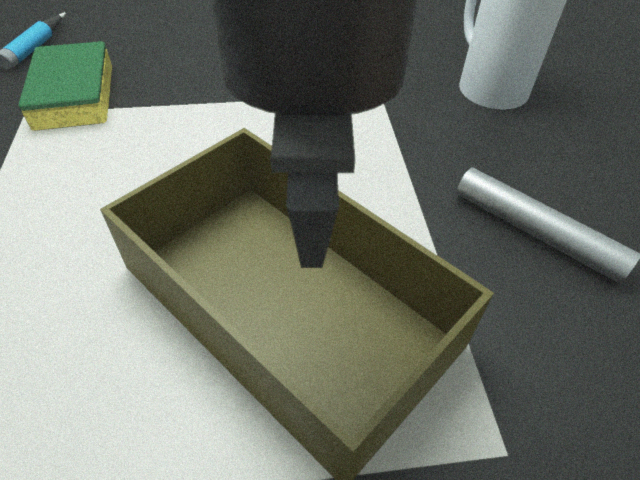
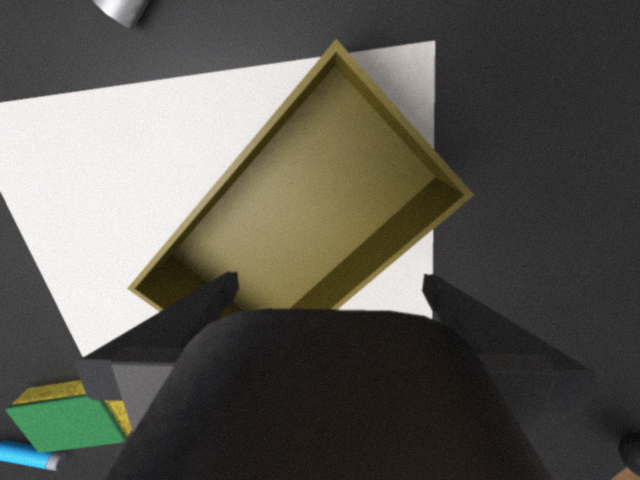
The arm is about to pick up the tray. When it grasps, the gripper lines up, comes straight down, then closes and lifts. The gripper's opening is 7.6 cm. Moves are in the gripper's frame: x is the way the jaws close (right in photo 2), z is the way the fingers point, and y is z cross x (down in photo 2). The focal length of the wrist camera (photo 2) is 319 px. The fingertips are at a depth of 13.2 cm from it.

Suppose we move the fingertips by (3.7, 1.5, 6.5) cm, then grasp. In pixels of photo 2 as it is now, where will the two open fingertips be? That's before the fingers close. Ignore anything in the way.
(328, 249) and (452, 251)

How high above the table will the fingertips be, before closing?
6.8 cm

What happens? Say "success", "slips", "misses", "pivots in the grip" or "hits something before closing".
misses

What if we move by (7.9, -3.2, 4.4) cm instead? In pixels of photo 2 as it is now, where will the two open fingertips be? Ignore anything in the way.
(413, 183) and (568, 183)

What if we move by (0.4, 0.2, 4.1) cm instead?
(267, 246) and (409, 247)
